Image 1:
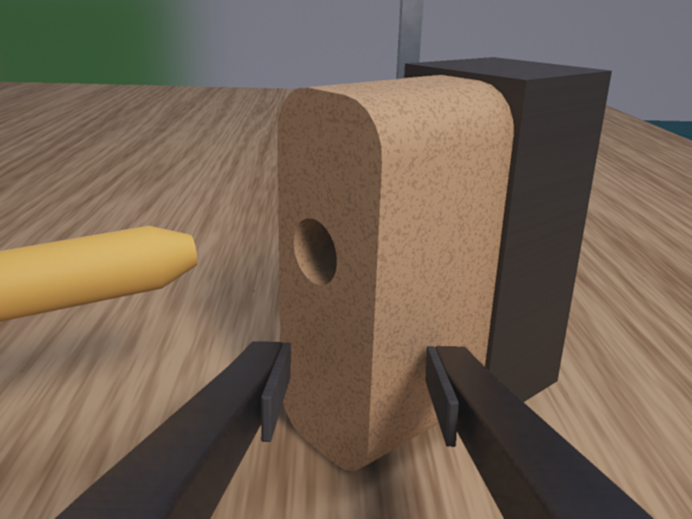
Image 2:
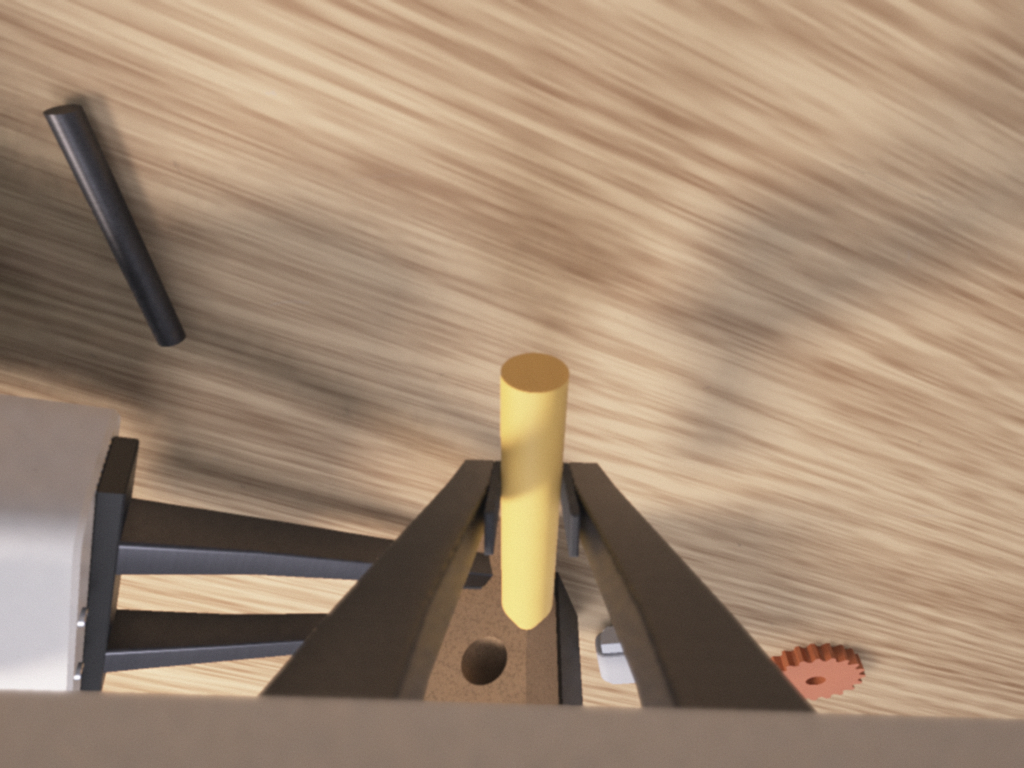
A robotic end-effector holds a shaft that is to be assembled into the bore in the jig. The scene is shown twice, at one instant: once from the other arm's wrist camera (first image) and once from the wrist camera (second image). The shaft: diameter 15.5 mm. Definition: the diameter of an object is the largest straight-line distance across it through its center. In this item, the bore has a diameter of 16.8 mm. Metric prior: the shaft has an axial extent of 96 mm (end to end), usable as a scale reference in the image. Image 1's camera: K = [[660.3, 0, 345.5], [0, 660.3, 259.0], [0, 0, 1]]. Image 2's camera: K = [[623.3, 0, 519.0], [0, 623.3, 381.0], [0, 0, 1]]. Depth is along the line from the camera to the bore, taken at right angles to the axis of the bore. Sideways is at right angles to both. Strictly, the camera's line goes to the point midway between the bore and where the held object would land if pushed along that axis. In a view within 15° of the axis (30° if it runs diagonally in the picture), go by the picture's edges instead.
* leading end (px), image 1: (193, 250)
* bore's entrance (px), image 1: (314, 252)
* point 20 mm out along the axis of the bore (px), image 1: (245, 272)
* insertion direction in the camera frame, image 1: [0.75, -0.23, 0.62]
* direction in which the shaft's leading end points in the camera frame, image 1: [0.91, -0.19, 0.36]
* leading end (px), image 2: (526, 618)
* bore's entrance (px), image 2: (484, 660)
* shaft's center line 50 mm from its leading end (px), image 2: (530, 510)
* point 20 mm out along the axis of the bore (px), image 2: (464, 631)
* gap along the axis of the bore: 21.2 mm
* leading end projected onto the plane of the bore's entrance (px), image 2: (543, 649)
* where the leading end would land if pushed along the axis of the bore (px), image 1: (264, 232)
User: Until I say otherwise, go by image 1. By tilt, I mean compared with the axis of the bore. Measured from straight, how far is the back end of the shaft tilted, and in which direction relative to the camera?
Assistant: 17°, away from the camera
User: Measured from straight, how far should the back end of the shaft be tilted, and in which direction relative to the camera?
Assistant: 17°, toward the camera
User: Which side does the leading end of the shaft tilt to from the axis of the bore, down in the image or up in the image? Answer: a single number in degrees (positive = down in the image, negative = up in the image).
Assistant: +4
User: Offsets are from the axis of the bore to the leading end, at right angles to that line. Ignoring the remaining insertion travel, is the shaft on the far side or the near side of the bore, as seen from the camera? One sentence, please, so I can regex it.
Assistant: It is on the far side.
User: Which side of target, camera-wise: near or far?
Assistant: Far.
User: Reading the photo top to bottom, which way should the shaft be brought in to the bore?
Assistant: Toward the bottom
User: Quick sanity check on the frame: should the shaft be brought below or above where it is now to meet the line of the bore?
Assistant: Below
